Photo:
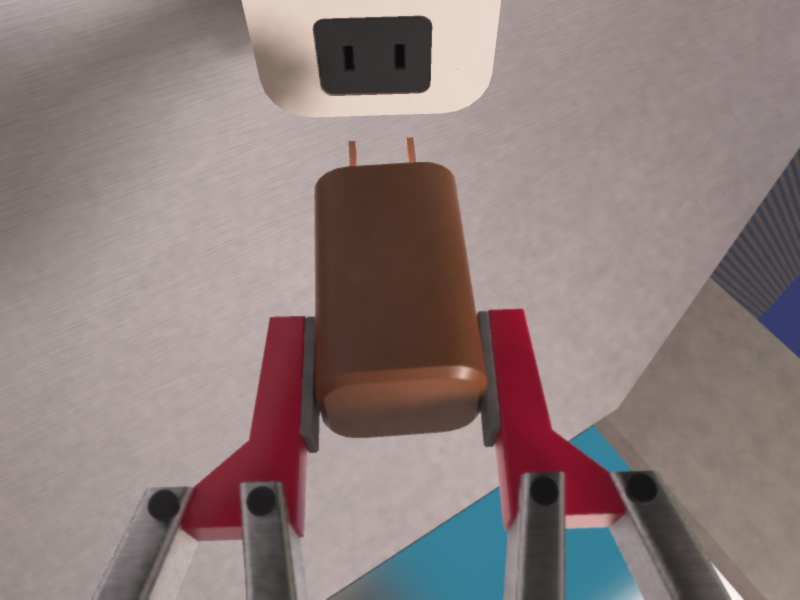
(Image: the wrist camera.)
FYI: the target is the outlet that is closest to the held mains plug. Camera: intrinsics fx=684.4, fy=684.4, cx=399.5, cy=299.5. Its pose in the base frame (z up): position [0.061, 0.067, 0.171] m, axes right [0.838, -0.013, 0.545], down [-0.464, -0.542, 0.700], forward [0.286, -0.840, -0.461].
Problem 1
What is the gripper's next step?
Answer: Swing the held mains plug's back end 2 degrees left, pivoting on its tip. Move the held mains plug 1.3 mm left. Then guide it straight in.

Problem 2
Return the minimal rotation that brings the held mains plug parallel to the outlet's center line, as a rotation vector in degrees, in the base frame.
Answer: [0, -2, 0]

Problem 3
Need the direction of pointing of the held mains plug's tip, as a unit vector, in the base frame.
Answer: [0.48, 0.00, -0.88]

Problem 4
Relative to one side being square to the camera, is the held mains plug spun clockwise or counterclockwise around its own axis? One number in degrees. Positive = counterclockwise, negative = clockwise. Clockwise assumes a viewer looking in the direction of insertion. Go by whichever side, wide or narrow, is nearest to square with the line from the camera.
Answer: -1

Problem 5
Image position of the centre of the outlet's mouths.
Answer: [374, 58]

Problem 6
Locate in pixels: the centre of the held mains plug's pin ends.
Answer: [381, 148]

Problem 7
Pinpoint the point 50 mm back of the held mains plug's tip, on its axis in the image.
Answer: [397, 344]

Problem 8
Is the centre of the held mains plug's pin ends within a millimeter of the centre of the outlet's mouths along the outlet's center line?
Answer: no

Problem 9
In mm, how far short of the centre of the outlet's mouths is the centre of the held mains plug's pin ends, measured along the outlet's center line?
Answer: 31.2 mm

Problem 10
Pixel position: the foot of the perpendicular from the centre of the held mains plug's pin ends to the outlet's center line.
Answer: [375, 148]

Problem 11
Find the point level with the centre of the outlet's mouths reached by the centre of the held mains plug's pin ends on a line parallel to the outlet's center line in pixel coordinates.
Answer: [379, 57]
